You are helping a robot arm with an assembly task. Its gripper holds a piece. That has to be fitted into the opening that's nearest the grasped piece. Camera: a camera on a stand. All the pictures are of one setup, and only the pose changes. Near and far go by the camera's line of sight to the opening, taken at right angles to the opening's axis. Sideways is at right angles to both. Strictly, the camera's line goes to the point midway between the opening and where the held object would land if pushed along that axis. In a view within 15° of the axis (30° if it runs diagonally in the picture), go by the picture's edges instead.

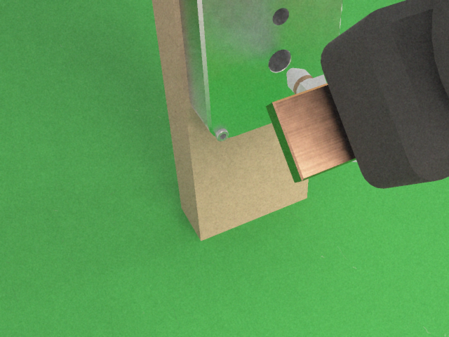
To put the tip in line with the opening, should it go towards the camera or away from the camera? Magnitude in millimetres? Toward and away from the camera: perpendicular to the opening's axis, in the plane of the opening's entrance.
Away, 0.1 mm

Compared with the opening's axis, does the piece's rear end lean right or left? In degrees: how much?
0°

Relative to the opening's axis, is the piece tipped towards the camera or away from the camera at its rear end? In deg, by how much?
0°
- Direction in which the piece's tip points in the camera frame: [-0.43, -0.62, 0.65]
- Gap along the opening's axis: 9.4 mm

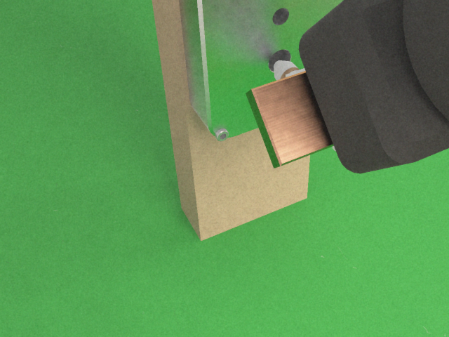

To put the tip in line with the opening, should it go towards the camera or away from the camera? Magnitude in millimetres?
Away, 2.0 mm

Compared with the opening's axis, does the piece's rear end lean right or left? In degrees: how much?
0°

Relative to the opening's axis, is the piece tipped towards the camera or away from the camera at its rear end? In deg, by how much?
0°
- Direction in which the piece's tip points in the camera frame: [-0.43, -0.62, 0.65]
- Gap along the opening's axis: 2.9 mm

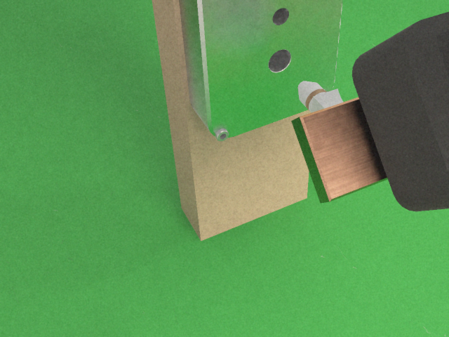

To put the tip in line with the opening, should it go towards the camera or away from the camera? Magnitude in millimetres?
Away, 2.4 mm

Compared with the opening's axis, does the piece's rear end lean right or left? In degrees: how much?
0°

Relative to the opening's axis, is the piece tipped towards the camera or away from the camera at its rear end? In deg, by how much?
0°
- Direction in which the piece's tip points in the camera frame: [-0.44, -0.62, 0.65]
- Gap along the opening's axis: 21.1 mm

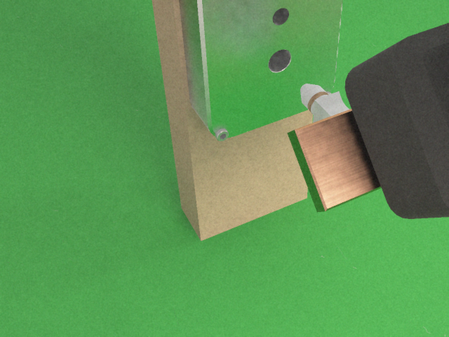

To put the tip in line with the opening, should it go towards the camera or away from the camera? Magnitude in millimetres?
Towards, 1.5 mm

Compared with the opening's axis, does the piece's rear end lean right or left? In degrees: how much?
0°

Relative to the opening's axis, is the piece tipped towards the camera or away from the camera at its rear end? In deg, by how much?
0°
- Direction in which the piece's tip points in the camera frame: [-0.43, -0.62, 0.65]
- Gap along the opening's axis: 19.6 mm

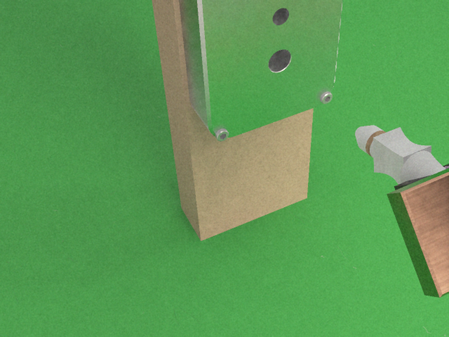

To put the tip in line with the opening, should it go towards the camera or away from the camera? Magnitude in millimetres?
Away, 2.5 mm

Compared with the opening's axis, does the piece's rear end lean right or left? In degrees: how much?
Right, 8°

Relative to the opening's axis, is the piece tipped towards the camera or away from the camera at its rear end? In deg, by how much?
Towards, 11°
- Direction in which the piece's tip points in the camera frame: [-0.42, -0.44, 0.80]
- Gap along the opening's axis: 56.6 mm
